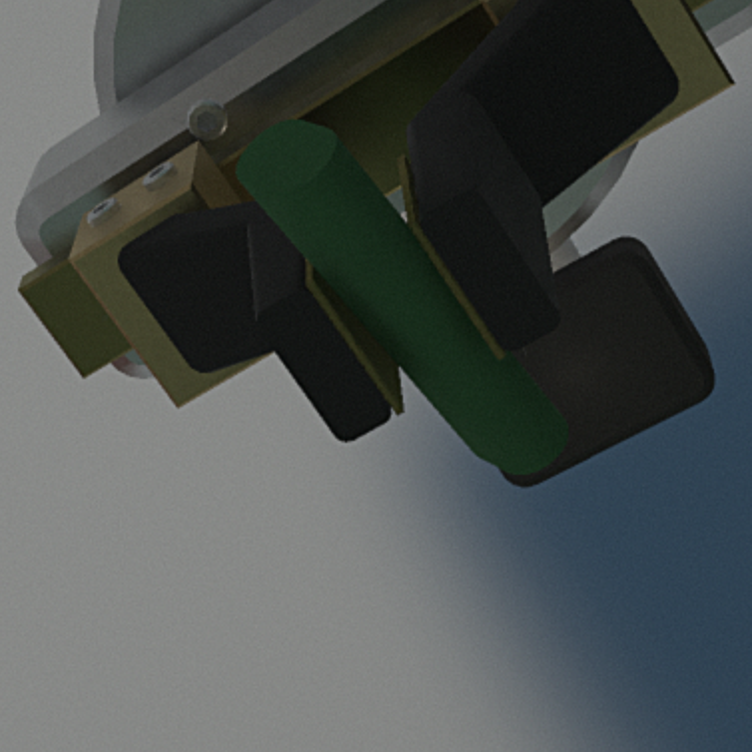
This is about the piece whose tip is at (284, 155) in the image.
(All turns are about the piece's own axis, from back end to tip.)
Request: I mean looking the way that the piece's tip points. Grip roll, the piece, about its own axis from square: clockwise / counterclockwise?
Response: Clockwise
